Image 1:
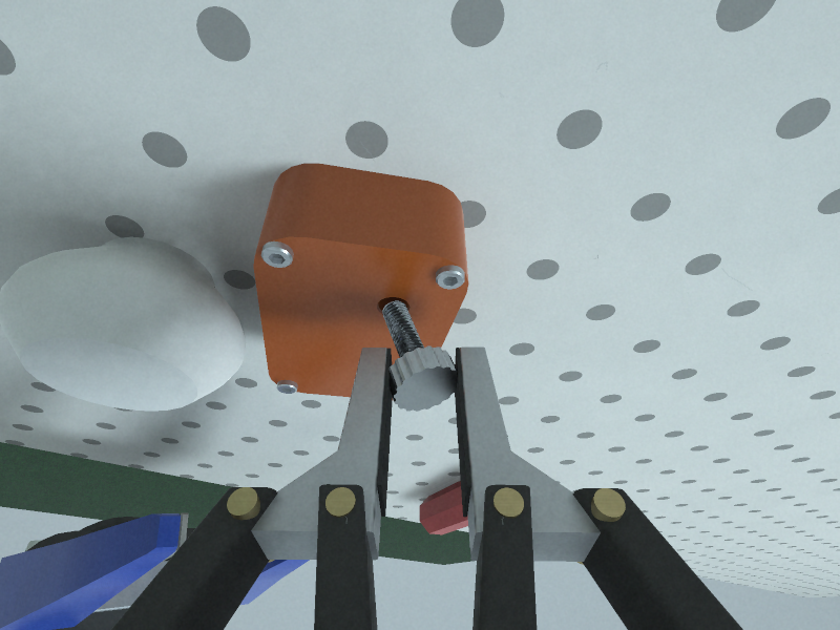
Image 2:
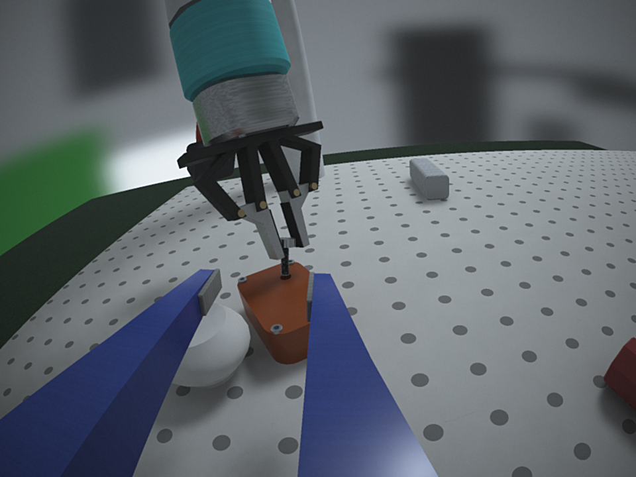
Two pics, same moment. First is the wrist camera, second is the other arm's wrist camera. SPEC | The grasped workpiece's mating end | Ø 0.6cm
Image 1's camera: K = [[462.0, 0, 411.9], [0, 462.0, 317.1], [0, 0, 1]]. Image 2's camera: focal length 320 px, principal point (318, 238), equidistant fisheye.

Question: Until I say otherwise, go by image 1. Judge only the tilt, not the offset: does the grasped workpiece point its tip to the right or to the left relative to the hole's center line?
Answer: left
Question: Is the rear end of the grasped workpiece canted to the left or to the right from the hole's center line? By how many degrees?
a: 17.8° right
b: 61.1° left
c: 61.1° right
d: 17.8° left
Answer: a
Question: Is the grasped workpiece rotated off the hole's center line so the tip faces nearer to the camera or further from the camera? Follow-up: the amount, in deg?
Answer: 10.7° further
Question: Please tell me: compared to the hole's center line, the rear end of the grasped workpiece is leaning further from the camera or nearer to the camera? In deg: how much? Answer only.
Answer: 10.7° nearer
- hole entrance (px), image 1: (393, 307)
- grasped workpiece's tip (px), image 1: (393, 309)
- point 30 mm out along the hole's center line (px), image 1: (388, 425)
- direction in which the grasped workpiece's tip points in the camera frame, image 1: [-0.31, -0.68, 0.67]
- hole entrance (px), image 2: (285, 276)
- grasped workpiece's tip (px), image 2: (284, 274)
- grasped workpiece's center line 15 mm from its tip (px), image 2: (284, 252)
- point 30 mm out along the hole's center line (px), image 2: (277, 236)
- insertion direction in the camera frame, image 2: [0.14, 0.90, 0.41]
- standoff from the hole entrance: 1.1 mm
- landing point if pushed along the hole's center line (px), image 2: (285, 276)
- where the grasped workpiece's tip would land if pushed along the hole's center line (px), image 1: (393, 305)
